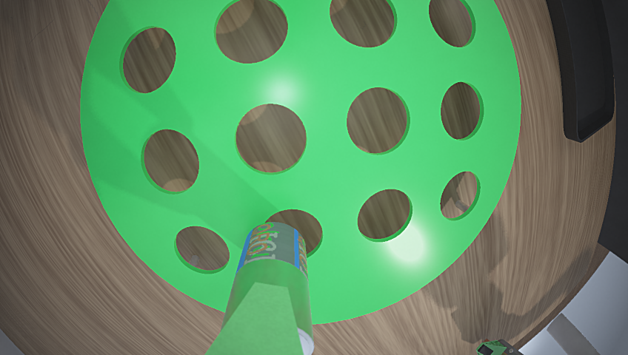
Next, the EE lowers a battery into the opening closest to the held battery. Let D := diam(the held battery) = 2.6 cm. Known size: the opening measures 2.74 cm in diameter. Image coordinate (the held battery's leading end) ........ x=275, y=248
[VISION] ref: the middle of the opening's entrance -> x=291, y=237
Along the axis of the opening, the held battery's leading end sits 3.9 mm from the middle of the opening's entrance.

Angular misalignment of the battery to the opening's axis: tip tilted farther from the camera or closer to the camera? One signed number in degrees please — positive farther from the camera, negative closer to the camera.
0.3
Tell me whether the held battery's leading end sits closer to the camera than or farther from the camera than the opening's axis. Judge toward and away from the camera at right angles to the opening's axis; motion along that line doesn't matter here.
farther
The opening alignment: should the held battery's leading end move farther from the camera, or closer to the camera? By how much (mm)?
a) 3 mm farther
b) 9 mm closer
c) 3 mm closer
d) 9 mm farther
c
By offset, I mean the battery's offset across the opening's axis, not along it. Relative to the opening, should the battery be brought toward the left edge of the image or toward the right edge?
It should be brought toward the right edge.
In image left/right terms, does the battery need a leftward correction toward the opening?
No
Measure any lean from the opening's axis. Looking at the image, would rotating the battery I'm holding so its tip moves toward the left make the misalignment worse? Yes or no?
No
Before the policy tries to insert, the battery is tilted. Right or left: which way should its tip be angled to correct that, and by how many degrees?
Left, 3.0 degrees
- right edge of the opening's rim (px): x=323, y=235
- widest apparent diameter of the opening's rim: 63 px
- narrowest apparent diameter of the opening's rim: 52 px
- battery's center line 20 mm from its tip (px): x=271, y=279
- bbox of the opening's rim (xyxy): [260, 209, 323, 261]
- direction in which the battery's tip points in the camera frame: [-0.07, -0.32, 0.94]
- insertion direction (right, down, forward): [-0.12, -0.32, 0.94]
